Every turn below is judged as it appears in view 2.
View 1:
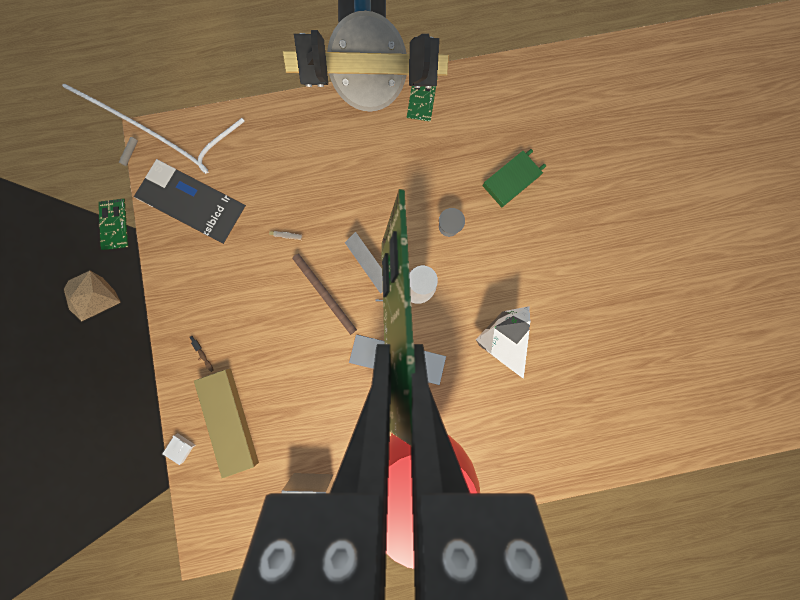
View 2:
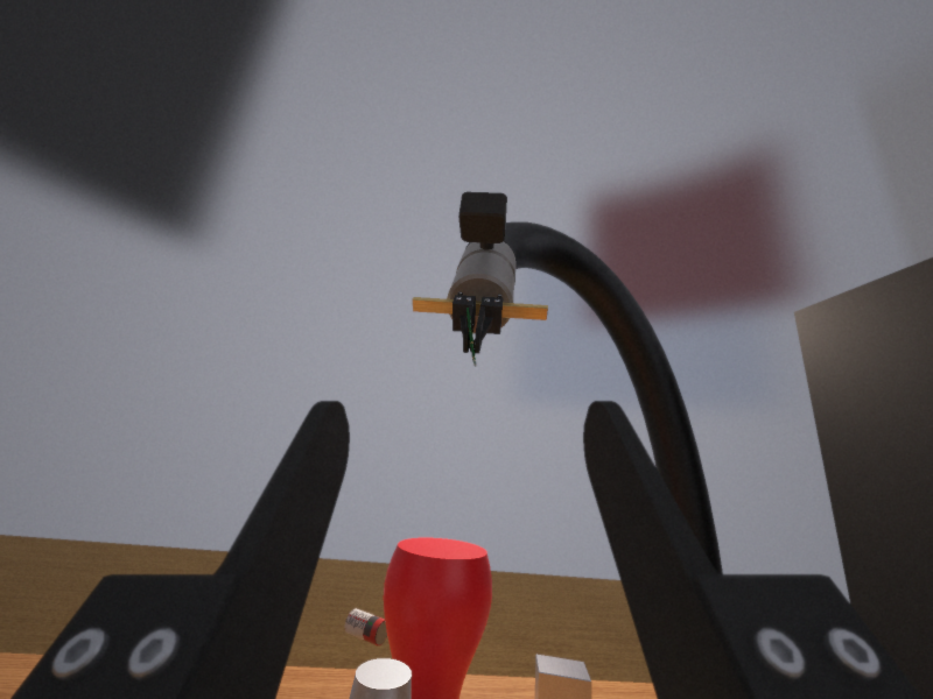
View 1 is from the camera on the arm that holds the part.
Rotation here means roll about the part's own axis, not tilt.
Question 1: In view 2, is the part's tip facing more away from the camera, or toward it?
toward
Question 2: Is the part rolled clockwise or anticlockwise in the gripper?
anticlockwise
